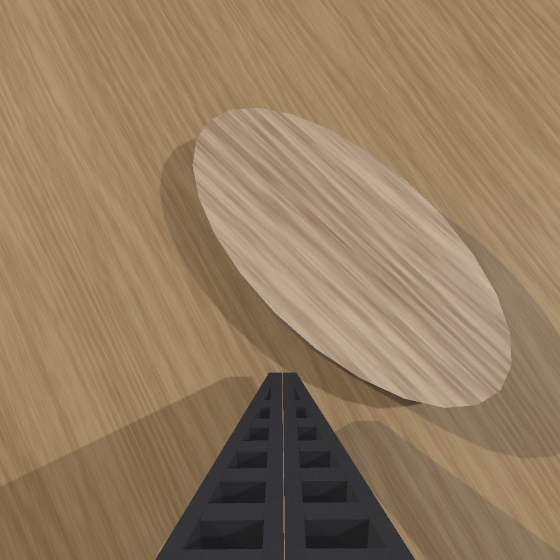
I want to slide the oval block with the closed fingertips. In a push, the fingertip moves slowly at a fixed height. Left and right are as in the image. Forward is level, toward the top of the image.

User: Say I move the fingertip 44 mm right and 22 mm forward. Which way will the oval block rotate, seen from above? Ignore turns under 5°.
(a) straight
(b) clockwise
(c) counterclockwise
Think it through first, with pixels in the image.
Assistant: The push goes from (282, 388) to (415, 318).
In the image, it goes mostly right.
The center of mass is at (338, 251). Projected to the push's height, it's at (340, 247).
The push's line passes below the center of mass.
Pushing right, below the center of mass, turns it counterclockwise.
Answer: c
